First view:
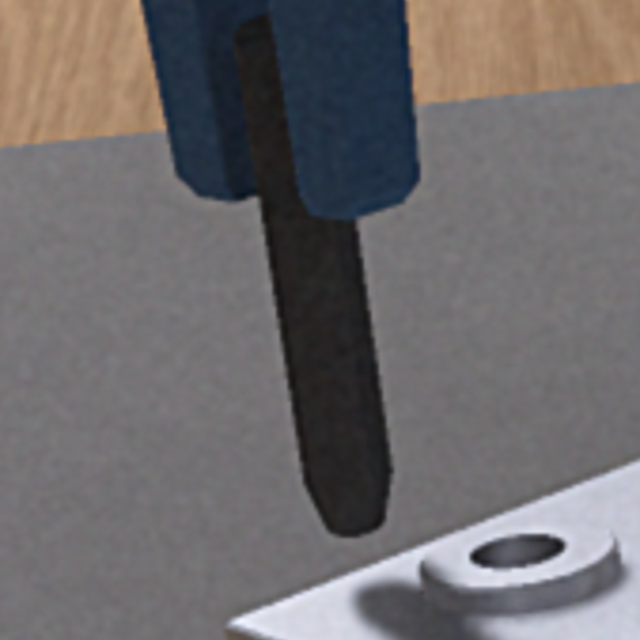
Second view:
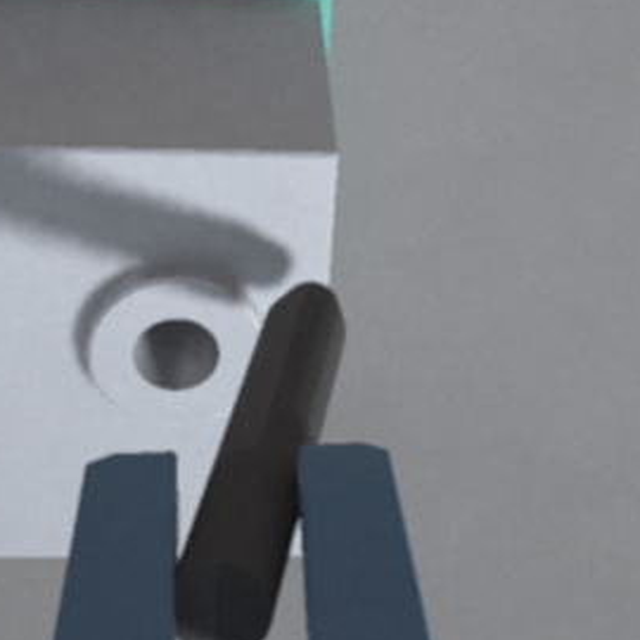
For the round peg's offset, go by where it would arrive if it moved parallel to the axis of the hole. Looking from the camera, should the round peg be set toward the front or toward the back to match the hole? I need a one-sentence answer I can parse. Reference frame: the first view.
It should be set toward the front.

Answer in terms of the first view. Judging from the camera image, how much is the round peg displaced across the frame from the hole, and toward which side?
12.8 mm toward the left

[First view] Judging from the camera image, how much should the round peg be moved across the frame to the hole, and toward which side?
12.8 mm toward the right

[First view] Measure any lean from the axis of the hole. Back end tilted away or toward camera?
toward

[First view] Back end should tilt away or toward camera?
away

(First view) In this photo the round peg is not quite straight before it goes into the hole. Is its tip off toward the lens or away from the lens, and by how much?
Away from the lens, 14°
